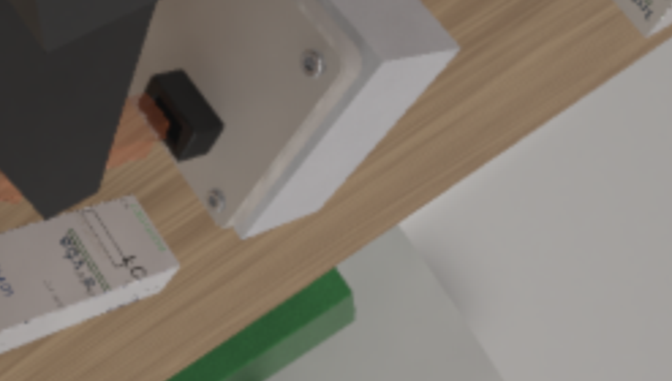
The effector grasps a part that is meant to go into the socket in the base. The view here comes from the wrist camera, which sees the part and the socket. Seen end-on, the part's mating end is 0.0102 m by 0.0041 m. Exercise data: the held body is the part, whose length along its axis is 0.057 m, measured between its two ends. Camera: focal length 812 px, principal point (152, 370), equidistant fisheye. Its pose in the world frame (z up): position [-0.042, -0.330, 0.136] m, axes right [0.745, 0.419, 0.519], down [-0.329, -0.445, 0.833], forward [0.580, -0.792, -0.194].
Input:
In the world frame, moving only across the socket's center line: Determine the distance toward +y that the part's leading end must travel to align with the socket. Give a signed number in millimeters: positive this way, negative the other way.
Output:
0.0
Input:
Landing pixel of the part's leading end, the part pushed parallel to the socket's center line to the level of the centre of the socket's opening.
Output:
(159, 112)
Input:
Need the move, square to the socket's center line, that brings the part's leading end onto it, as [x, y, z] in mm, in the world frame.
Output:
[0.0, 0.0, 1.7]
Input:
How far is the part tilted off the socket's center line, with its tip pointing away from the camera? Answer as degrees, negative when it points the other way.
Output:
2.4
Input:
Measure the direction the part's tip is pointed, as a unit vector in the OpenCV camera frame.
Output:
[0.76, -0.37, 0.53]
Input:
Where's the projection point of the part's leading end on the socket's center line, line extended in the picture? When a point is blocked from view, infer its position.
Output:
(159, 120)
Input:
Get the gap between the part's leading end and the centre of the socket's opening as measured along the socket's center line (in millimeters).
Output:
1.3 mm
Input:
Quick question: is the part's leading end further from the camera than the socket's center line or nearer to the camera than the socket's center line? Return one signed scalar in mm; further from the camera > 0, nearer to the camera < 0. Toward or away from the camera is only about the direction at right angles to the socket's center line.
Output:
1.0
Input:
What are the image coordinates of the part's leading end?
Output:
(154, 113)
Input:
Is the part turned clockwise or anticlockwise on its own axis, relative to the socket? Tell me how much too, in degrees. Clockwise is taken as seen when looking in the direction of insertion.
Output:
0.0°
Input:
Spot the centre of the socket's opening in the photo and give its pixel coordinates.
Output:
(164, 118)
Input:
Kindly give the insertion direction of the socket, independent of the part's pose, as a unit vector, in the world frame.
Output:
[0.99, 0.10, 0.00]
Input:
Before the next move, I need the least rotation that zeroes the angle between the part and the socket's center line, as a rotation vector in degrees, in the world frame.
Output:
[0, -1, 2]
